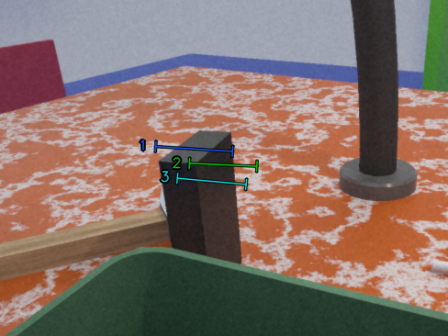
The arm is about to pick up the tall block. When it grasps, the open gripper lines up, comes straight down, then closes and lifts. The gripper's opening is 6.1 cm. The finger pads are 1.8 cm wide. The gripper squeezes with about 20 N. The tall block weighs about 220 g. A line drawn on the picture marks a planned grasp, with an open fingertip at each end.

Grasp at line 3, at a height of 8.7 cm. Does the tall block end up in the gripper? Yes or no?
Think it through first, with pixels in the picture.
Open fingertips: (177, 178) and (246, 184)
Way in: clear.
The fingers overlap it by 3.6 cm from their tips.
Width at the pads: 2.8 cm
Once gripped, the pads press on it head-on.
Weight: about 220 g
Center of mass: (205, 218), 1.7 cm horizontally from the middle of where it's gripped
The pads can hold that.
Answer: Yes
